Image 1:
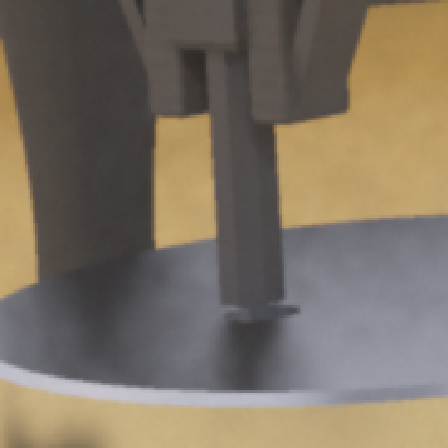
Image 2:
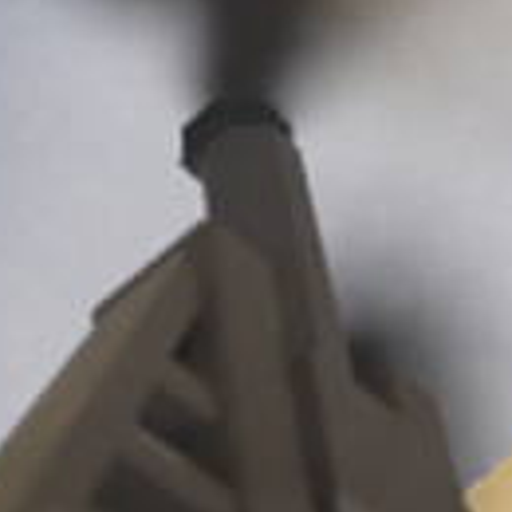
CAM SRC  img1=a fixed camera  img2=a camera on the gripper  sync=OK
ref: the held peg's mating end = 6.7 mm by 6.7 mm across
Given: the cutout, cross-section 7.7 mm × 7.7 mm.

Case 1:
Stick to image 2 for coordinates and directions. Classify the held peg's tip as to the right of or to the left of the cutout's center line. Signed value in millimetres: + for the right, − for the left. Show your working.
Tip at (250, 166), cutout at (236, 146)
Gap along the axis ≈ 1.2 mm
Pushed straight in, it lands at (248, 157)
Its miss has a component of 10.0 px to the right
Scale that way ≈ 14.58 px/mm
Offset = 10.0 / 14.58 = 0.7 mm
Answer: 0.7
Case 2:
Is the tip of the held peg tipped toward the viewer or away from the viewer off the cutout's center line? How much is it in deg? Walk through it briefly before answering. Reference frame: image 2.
Tip at (250, 166)
30 mm back along its center line: (306, 479)
If it were straight, that would be at (306, 479)
The difference has a component of 0.0 px away from the viewer
At about 13.13 px/mm, that's 0.0 / 13.13 = 0.0 mm
Its rear end leans asin(0.0 / 30) = 0° that way
Answer: 0°
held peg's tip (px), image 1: (253, 300)
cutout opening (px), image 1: (262, 312)
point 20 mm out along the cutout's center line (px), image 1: (250, 118)
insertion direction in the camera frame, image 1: [0.06, 1.00, -0.05]
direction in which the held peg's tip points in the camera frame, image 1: [0.06, 1.00, -0.05]
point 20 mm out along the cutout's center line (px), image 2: (269, 333)
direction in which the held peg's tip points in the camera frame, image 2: [0.02, -0.60, 0.80]
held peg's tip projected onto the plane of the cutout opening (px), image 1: (254, 311)
